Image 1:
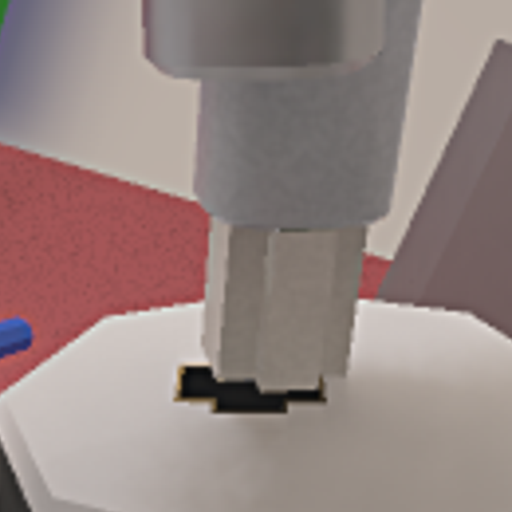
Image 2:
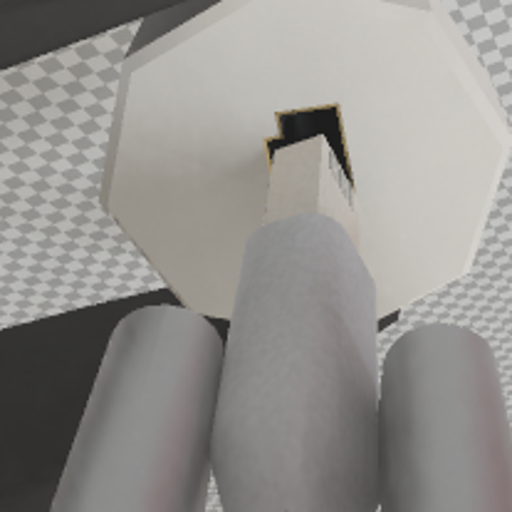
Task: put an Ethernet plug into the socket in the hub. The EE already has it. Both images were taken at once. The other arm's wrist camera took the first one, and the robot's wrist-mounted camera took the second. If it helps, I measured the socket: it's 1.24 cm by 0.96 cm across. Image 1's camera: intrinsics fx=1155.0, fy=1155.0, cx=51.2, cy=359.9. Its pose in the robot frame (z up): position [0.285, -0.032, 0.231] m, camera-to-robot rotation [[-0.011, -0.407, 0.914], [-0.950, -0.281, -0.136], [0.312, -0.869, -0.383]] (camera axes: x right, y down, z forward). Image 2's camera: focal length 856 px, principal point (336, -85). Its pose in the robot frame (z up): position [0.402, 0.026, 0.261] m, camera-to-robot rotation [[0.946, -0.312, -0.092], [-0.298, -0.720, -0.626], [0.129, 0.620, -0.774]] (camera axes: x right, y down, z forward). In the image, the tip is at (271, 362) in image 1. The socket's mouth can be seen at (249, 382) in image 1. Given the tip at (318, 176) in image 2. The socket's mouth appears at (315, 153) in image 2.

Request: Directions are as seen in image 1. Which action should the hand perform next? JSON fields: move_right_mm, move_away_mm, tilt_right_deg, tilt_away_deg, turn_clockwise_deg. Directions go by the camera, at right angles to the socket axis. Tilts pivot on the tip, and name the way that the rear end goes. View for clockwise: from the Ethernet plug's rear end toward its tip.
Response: {"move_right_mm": -2.0, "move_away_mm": 0.0, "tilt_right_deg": -5, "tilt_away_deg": 3, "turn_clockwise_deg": 14}
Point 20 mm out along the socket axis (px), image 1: (248, 167)
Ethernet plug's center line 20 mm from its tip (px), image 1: (295, 146)
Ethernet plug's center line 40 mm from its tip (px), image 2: (293, 499)
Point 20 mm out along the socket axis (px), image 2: (312, 260)
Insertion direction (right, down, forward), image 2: [-0.01, -0.30, 0.95]
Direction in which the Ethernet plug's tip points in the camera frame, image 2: [0.03, -0.39, 0.92]
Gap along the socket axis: 0.0020 m
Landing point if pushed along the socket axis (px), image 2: (318, 166)
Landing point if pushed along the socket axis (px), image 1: (271, 382)
